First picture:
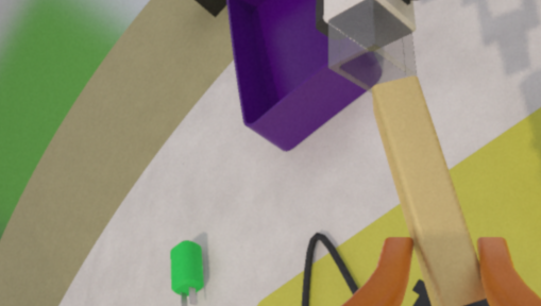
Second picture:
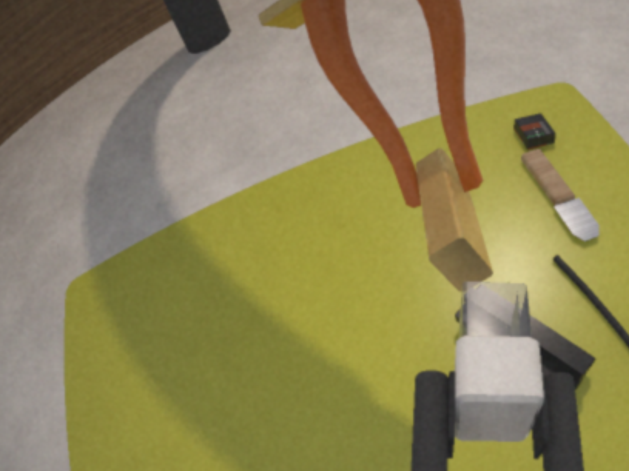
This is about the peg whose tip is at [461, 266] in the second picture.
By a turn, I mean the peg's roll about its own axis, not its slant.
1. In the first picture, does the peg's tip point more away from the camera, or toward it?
Away
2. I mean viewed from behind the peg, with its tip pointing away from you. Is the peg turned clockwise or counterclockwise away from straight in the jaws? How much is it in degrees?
Clockwise, 7 degrees
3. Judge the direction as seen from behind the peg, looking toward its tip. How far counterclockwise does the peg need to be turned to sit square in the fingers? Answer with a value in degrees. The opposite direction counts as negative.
7
